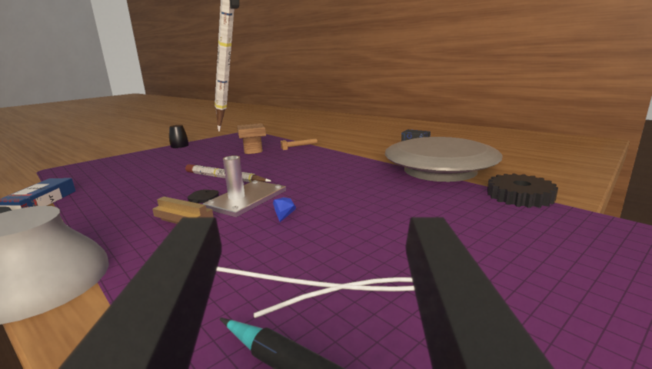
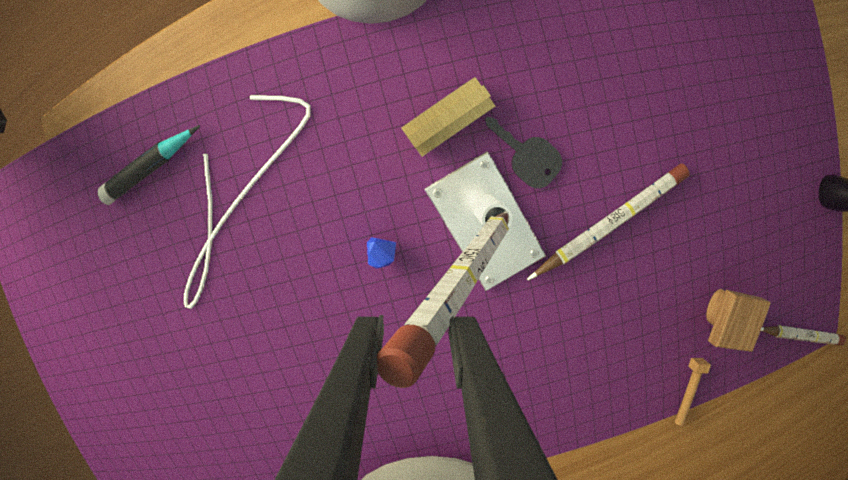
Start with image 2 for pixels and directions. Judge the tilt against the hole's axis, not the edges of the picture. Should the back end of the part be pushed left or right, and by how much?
Right, 21°

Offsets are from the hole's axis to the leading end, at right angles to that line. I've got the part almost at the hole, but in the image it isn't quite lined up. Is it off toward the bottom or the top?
top

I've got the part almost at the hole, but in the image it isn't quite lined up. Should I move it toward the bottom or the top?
bottom

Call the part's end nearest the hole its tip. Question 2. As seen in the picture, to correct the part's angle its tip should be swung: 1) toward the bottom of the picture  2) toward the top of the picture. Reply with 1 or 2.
1
